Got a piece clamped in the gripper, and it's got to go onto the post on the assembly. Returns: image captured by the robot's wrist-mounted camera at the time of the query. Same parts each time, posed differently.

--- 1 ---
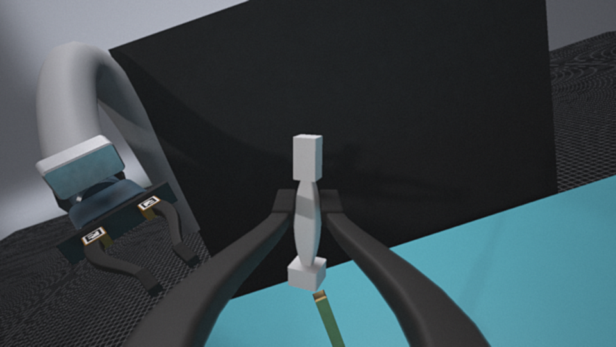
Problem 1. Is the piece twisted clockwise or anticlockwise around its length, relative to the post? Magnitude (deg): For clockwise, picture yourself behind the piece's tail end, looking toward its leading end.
clockwise, 33.9°
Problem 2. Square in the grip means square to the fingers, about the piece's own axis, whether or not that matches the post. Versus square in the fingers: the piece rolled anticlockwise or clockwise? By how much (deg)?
clockwise, 22.1°
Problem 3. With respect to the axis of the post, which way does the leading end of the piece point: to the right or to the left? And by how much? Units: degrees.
left, 18.8°
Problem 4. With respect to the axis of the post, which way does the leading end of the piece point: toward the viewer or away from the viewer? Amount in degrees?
toward, 1.2°
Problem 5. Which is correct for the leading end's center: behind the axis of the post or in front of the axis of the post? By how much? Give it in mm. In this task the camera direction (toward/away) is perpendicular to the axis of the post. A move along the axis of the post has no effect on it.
in front, 0.1 mm
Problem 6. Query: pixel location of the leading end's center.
[307, 280]
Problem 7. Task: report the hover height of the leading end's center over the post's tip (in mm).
9.7 mm

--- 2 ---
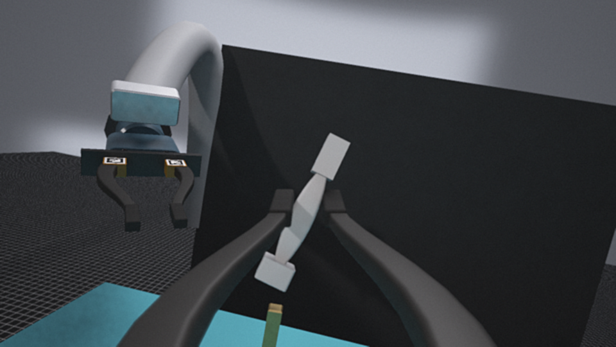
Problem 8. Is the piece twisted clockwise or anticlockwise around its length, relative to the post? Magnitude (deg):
0.0°
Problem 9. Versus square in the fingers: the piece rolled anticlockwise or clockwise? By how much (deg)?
anticlockwise, 5.1°
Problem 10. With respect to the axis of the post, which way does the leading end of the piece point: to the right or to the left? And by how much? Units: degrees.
left, 16.3°
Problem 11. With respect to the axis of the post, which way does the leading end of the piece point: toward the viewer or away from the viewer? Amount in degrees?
toward, 12.9°
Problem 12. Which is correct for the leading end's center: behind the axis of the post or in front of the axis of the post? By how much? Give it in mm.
in front, 1.8 mm
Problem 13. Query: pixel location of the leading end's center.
[270, 281]
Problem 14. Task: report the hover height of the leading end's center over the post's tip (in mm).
11.9 mm

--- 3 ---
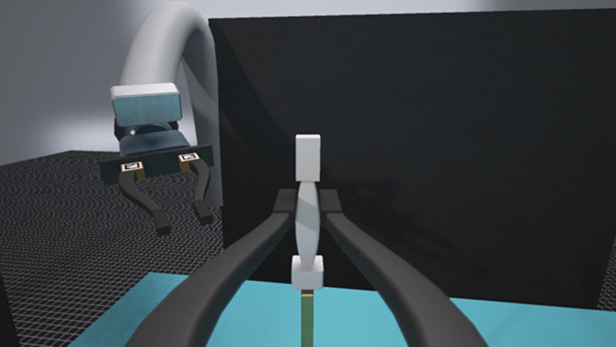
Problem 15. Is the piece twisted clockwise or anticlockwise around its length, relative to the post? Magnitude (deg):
0.0°
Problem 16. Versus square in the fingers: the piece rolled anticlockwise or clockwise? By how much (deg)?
0.0°
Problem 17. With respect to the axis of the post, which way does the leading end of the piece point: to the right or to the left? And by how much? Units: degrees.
0.0°
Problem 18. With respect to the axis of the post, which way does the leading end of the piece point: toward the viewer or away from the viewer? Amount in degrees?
0.0°
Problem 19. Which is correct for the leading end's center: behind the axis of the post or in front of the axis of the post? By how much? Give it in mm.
0.0 mm
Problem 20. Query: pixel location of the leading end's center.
[307, 280]
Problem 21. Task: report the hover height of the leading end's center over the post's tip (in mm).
5.4 mm

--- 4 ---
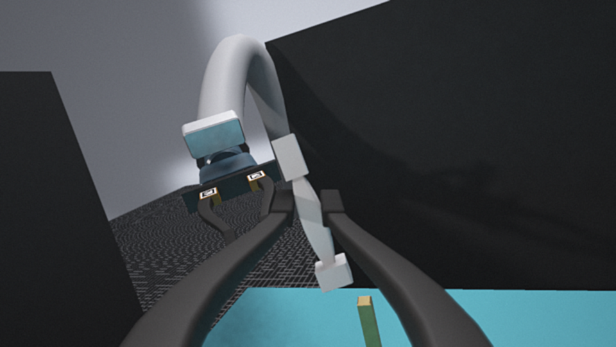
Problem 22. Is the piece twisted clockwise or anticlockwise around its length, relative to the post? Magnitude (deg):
anticlockwise, 12.7°
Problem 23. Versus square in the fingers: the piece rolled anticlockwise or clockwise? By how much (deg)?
clockwise, 3.0°
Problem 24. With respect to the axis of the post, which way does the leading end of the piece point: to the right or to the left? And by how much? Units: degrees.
right, 7.6°
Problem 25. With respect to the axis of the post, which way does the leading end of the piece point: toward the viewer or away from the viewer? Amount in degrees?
toward, 8.8°
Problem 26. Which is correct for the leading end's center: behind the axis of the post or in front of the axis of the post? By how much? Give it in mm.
behind, 4.2 mm
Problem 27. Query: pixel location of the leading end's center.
[337, 281]
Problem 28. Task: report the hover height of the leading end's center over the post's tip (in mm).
8.1 mm

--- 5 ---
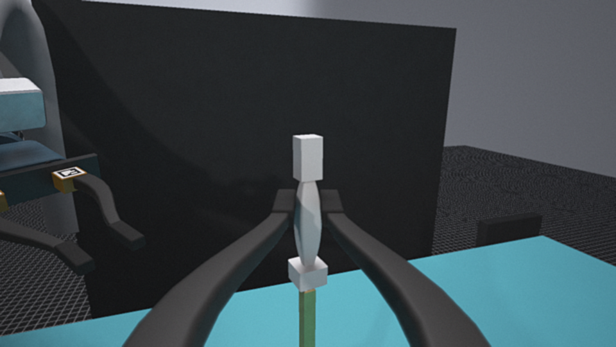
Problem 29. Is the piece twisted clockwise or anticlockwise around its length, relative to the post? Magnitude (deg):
0.0°
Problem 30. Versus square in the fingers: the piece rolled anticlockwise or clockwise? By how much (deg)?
anticlockwise, 26.4°
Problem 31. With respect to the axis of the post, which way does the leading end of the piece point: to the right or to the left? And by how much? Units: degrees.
right, 0.2°
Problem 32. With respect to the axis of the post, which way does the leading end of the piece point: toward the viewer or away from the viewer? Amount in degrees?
away, 0.1°
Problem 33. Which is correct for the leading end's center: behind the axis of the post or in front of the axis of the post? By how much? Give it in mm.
0.0 mm
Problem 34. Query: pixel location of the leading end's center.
[307, 280]
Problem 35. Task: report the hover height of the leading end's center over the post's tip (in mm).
3.3 mm

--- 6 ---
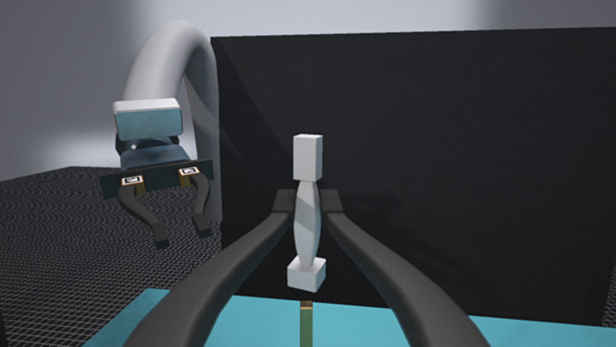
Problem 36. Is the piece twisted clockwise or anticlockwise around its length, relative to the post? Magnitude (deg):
clockwise, 21.1°
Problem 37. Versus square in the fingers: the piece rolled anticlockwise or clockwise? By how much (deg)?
clockwise, 21.1°
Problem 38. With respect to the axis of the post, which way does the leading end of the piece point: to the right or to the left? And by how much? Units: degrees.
left, 0.3°
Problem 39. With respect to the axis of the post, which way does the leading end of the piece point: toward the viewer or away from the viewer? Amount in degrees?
away, 2.0°
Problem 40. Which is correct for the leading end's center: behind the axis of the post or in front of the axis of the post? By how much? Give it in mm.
behind, 1.7 mm
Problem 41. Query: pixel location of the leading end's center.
[306, 281]
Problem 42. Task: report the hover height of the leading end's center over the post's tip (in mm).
10.4 mm

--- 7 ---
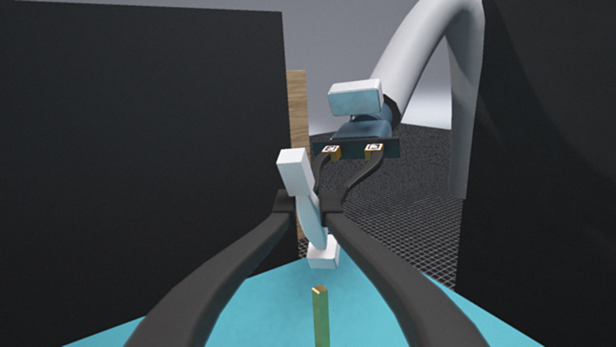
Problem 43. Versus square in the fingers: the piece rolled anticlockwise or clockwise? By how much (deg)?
clockwise, 10.0°
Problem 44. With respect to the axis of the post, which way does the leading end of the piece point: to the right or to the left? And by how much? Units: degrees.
right, 10.3°
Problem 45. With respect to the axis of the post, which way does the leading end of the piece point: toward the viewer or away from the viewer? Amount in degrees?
away, 23.2°
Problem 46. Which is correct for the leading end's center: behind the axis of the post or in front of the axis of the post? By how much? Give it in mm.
behind, 2.0 mm
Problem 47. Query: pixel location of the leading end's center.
[325, 256]
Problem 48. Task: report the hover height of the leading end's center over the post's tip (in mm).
16.7 mm

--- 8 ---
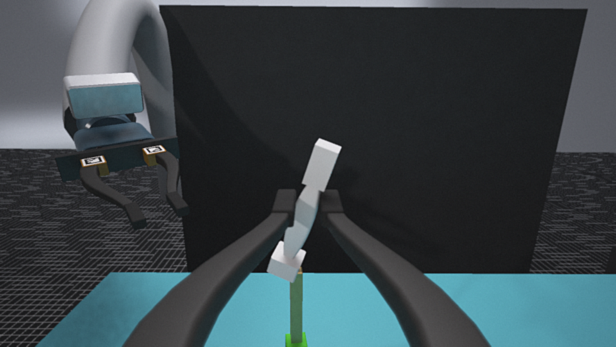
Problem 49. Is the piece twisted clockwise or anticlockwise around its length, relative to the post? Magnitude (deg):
clockwise, 20.4°
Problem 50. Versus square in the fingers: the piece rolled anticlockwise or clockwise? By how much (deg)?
clockwise, 13.9°
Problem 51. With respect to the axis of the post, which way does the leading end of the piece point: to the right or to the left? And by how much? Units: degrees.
left, 16.1°
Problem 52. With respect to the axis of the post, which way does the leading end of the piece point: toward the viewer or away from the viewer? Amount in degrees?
away, 11.8°
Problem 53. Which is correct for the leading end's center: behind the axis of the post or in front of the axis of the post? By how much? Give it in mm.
in front, 3.5 mm
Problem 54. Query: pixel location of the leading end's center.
[284, 268]
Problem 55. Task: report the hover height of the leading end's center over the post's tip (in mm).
2.9 mm
